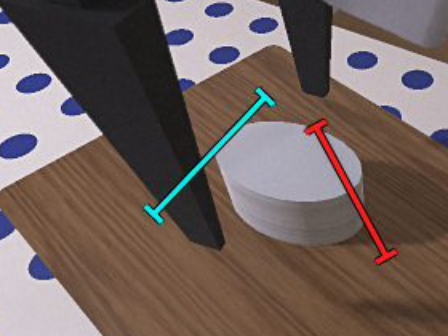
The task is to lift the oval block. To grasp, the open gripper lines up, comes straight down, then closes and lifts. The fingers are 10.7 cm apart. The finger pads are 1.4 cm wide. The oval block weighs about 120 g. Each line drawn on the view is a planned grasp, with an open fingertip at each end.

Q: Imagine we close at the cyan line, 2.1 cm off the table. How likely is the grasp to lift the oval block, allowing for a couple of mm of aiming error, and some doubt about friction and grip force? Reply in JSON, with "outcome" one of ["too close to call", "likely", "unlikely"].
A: {"outcome": "unlikely"}
